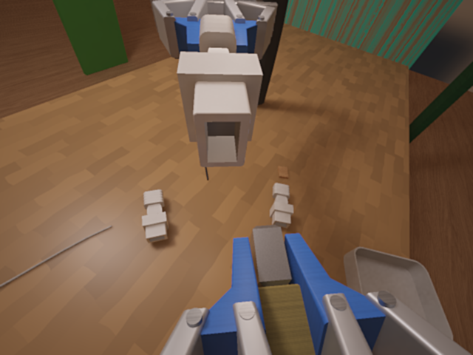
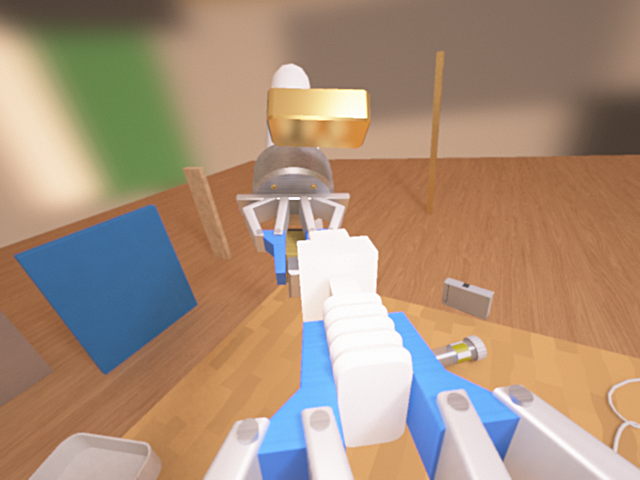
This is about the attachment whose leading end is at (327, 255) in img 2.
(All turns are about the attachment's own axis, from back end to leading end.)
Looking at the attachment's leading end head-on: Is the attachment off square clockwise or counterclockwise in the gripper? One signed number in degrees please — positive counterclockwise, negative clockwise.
0.0
